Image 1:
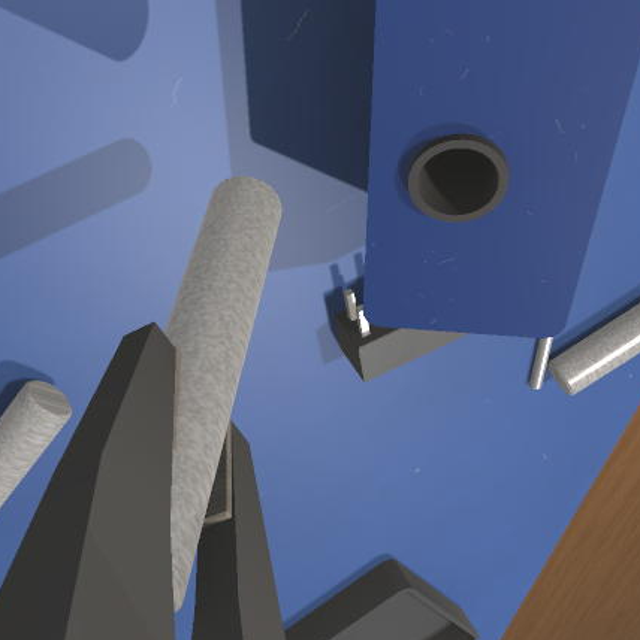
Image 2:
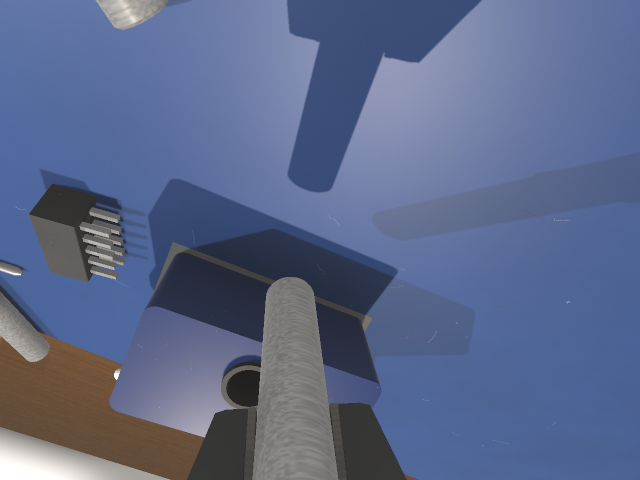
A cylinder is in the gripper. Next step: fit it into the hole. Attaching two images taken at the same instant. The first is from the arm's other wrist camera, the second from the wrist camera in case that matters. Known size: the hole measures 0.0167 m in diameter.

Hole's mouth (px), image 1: (457, 182)
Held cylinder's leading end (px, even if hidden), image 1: (246, 204)
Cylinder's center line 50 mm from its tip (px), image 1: (197, 369)
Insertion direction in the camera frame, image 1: [0.20, -0.75, 0.64]
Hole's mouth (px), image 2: (248, 388)
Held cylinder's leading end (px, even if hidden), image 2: (290, 297)
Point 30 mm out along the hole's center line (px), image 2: (242, 451)
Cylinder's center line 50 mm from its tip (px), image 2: (293, 400)
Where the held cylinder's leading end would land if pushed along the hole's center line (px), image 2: (289, 287)
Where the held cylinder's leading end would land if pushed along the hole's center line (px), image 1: (252, 185)
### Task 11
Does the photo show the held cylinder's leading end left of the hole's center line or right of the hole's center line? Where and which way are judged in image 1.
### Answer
Left
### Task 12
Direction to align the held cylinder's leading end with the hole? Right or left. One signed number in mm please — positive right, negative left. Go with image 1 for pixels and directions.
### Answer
43
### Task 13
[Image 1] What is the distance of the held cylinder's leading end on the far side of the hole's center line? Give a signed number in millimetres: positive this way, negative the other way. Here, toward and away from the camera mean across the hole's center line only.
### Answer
8
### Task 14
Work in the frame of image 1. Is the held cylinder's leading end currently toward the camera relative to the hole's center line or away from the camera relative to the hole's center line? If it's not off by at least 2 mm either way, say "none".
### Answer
Away
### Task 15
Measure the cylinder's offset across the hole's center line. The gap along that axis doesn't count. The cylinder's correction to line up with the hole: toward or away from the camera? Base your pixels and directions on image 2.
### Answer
Away
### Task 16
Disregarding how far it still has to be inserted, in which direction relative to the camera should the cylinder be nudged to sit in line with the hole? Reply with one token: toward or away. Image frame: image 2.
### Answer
away
